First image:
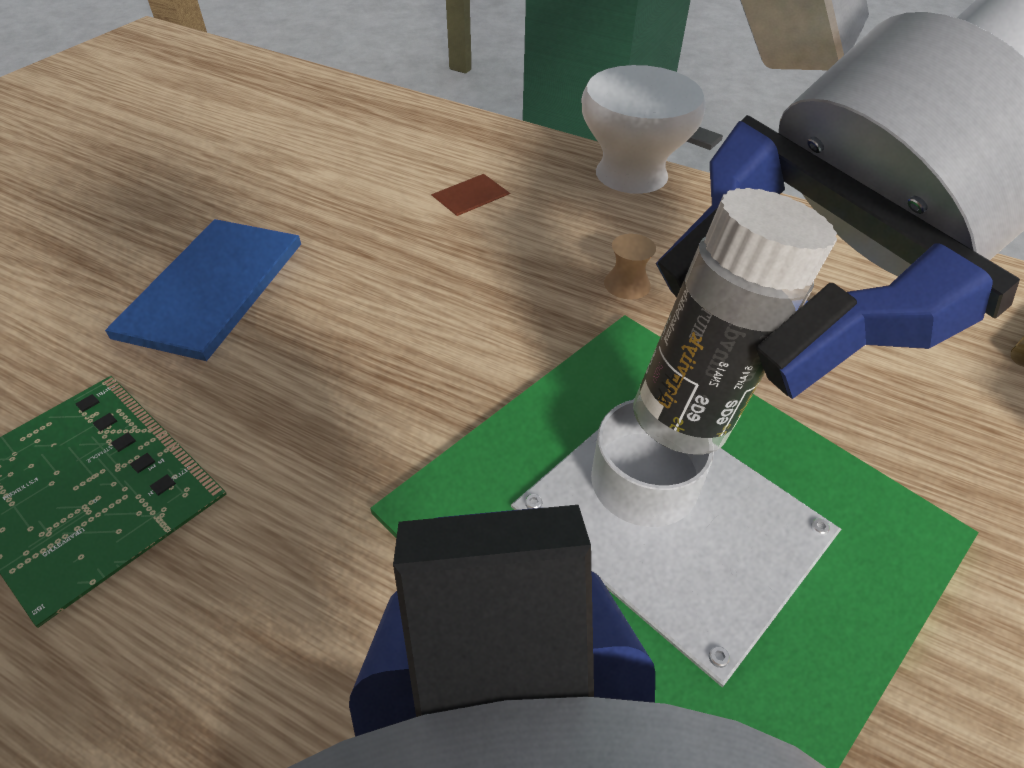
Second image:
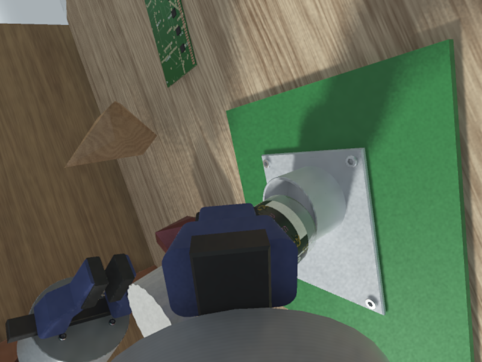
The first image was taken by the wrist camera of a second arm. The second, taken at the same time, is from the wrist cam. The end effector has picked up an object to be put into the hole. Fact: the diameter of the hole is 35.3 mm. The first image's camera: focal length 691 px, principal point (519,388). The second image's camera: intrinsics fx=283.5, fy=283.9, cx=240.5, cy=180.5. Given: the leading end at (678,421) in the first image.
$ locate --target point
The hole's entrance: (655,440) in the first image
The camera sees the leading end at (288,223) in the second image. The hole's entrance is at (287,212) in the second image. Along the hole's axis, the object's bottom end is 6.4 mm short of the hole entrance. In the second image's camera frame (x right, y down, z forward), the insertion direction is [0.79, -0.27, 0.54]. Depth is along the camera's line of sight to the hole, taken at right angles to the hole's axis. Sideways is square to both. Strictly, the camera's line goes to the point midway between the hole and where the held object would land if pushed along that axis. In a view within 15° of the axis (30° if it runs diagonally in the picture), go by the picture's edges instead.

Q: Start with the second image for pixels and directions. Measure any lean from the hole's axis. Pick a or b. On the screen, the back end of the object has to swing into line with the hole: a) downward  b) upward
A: b

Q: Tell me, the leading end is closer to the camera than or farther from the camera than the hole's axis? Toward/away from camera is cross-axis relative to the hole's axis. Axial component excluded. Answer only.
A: closer

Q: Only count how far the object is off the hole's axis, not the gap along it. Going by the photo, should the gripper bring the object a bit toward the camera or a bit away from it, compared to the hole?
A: A bit away from the camera, 5.1 mm.

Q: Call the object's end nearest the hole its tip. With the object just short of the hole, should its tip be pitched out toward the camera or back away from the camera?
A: Out toward the camera

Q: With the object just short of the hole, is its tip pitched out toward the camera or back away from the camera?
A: Back away from the camera
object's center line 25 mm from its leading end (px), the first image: (706,364)
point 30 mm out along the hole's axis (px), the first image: (672,379)
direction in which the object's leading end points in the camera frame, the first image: [-0.19, 0.73, 0.66]
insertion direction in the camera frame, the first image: [-0.02, 0.67, 0.74]
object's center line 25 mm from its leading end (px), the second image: (256,248)
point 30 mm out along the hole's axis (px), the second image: (240,234)
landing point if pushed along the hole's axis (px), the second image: (297,219)
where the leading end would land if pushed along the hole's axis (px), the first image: (674,433)

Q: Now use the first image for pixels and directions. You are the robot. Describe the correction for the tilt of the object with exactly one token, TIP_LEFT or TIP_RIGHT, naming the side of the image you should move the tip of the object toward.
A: TIP_RIGHT
